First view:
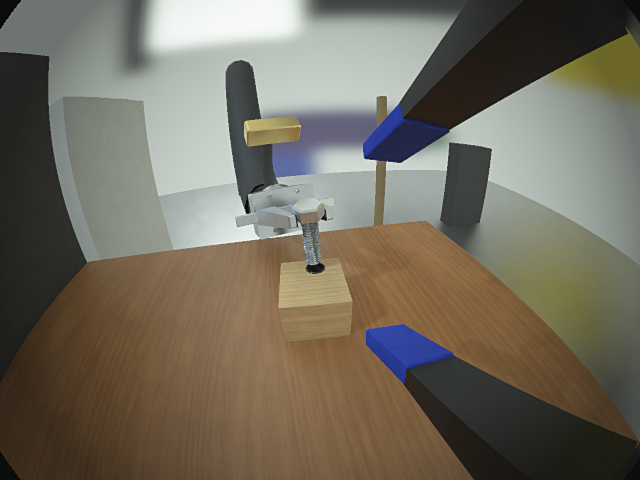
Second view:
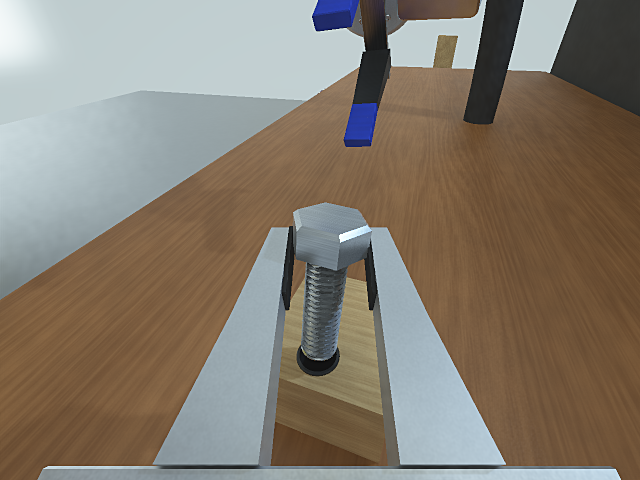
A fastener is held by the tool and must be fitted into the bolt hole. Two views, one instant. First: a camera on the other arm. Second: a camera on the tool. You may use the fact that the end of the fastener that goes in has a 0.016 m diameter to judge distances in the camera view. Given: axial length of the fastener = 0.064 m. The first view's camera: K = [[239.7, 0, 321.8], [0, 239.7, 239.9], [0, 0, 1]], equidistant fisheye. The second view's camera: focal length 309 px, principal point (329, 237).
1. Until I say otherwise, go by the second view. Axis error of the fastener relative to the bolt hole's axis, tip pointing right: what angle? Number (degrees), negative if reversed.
-5
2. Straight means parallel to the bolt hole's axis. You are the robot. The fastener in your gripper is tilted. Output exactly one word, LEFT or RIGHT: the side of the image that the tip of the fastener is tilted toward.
LEFT
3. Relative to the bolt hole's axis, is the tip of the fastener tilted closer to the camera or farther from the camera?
Closer
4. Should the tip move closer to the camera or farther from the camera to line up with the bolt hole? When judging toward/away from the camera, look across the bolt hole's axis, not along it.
Farther
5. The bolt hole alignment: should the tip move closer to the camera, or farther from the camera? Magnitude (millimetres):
1.7 mm farther
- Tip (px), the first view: (313, 260)
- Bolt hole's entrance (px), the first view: (315, 267)
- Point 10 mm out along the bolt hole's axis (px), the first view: (314, 259)
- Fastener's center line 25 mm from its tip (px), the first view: (311, 240)
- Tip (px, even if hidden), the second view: (318, 347)
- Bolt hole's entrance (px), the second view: (318, 354)
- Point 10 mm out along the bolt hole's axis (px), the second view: (317, 340)
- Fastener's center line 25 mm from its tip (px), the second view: (323, 303)
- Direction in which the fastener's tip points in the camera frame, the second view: [-0.09, 0.87, 0.49]
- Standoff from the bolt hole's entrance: 7.9 mm
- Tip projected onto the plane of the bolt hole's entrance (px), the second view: (319, 357)
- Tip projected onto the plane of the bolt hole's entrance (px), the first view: (314, 266)
